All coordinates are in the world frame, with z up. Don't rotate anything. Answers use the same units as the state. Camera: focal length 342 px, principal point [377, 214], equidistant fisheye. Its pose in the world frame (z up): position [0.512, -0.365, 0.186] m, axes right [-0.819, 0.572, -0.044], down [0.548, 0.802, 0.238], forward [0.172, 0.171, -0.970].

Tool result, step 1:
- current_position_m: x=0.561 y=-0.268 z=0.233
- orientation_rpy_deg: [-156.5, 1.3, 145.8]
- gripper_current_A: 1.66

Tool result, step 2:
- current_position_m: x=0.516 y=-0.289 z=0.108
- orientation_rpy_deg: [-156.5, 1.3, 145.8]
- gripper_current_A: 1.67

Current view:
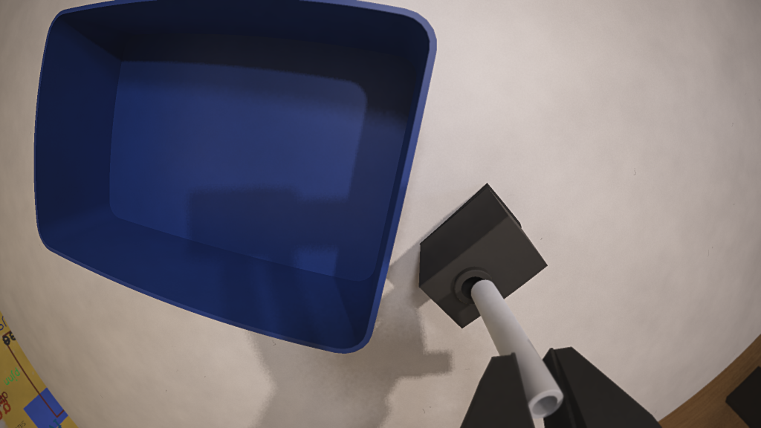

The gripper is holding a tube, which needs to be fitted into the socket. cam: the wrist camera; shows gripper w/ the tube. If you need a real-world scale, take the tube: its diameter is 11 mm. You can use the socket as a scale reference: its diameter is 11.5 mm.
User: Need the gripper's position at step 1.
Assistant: x=0.561 y=-0.268 z=0.233

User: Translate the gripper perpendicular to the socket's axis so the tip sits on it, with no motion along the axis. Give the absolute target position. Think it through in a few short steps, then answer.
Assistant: Now at x=0.516 y=-0.289 z=0.108
Move by x=0.003 y=-0.002 z=0.000
x: 0.516 + 0.003 = 0.519
y: -0.289 - 0.002 = -0.291
z: 0.108 + 0.000 = 0.108
So: x=0.519 y=-0.291 z=0.108
